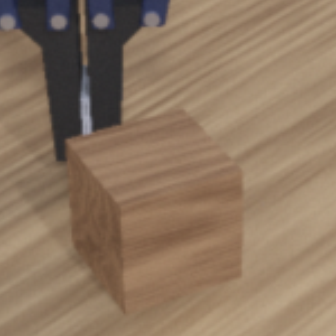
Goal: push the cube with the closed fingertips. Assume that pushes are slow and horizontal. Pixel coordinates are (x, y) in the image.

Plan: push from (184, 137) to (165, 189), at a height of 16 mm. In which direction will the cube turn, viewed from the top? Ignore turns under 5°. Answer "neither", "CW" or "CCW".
CW
